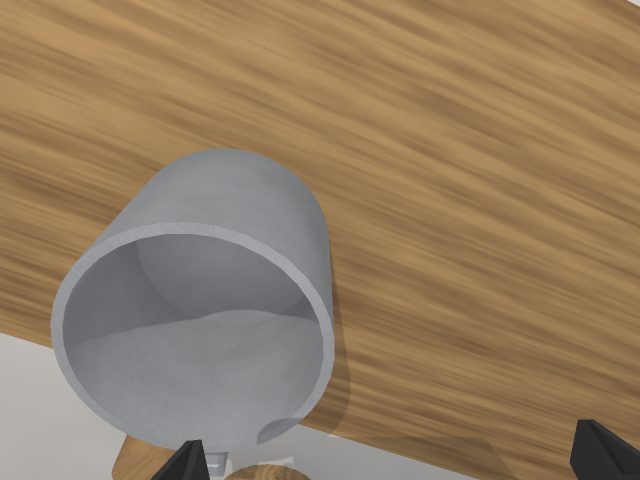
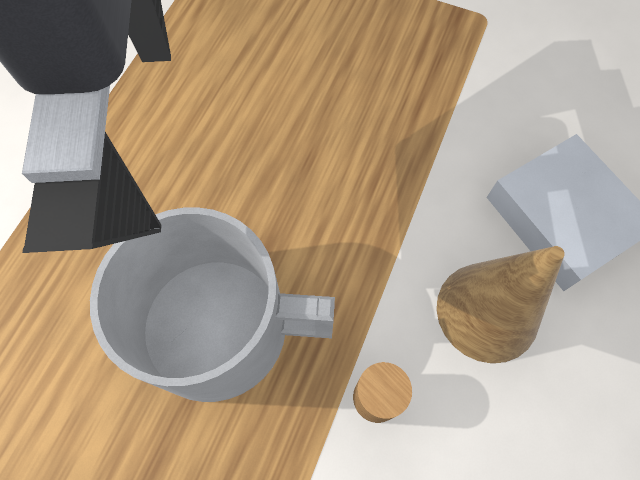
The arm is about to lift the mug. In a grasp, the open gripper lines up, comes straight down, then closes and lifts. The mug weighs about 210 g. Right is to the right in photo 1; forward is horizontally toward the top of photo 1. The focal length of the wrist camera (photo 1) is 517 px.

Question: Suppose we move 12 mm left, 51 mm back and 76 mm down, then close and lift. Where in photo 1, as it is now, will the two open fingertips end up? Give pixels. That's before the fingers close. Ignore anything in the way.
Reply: (223, 397) and (428, 386)

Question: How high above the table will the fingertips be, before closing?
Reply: 46 mm

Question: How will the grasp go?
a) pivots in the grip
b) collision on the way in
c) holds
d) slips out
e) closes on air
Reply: b
